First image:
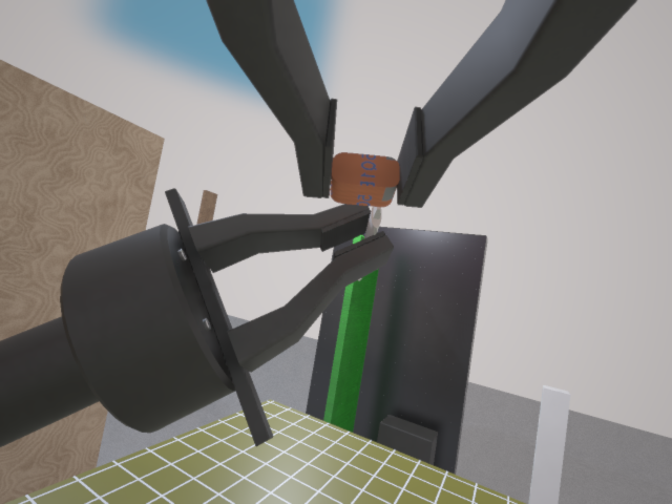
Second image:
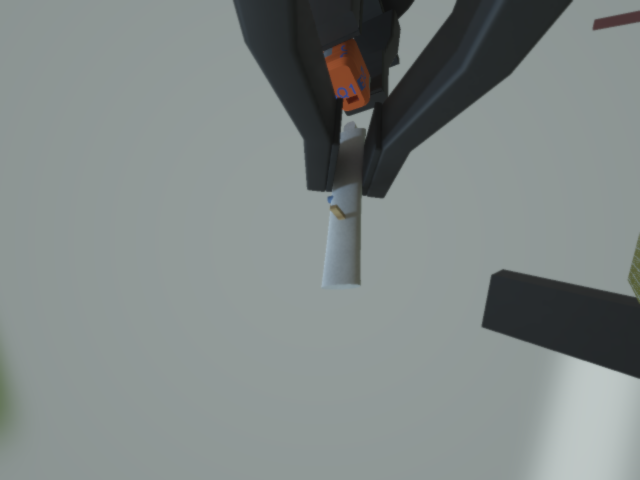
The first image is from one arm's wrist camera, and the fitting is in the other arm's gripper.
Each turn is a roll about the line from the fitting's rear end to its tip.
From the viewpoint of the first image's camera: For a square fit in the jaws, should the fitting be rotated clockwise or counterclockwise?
counterclockwise

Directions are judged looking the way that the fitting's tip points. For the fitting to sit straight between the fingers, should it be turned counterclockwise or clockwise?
clockwise
